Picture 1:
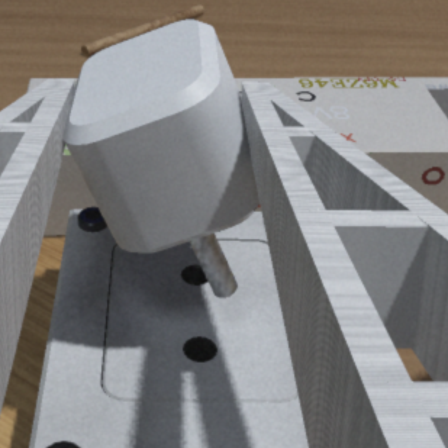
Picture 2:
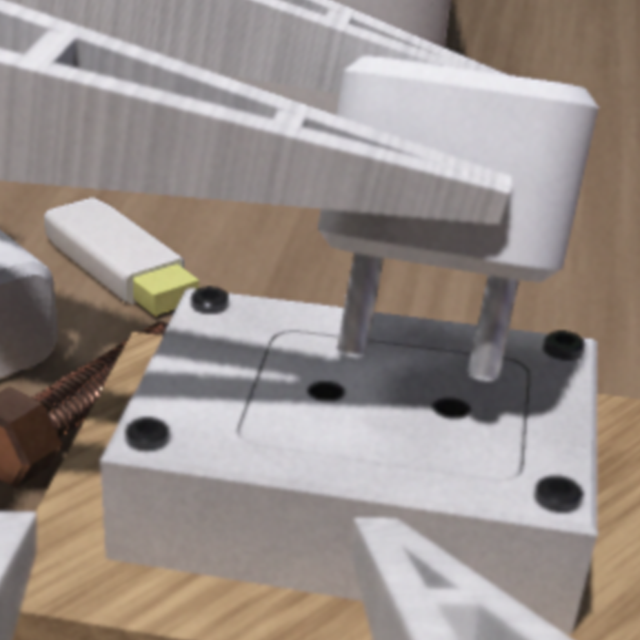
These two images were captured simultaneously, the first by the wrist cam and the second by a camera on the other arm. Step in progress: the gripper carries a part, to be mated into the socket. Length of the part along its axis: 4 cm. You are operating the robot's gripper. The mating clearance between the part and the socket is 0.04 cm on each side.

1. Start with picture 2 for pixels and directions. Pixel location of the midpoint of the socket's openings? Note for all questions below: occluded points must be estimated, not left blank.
(388, 399)
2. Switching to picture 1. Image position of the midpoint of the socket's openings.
(198, 310)
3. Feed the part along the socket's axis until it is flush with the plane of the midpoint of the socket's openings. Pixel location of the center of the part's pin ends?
(221, 296)
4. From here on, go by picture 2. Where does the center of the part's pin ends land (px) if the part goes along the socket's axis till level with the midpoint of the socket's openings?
(409, 419)
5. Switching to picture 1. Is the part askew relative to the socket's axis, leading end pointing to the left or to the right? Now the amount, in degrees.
Right, 23 deg
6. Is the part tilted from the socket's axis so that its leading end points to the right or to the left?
Right
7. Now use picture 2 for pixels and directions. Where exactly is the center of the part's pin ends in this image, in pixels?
(416, 366)
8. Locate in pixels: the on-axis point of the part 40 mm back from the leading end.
(472, 77)
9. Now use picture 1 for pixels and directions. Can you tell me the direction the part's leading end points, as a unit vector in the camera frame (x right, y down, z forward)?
[0.37, 0.85, 0.38]
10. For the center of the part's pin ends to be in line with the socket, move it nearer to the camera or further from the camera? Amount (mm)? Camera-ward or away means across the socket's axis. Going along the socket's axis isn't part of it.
Nearer, 4.0 mm
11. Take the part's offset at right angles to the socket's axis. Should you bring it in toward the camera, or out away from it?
In toward the camera
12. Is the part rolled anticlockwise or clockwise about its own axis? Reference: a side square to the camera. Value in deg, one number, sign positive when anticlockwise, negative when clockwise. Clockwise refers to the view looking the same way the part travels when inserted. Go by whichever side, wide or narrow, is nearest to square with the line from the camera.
-12
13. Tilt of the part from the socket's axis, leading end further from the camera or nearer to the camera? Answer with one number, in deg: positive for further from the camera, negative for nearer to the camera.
-1
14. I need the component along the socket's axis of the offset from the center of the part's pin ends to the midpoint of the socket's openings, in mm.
9.4 mm
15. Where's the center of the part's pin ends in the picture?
(223, 256)
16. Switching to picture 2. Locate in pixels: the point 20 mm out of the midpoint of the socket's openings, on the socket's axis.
(402, 283)
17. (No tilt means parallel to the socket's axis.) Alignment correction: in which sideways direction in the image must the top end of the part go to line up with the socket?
Left
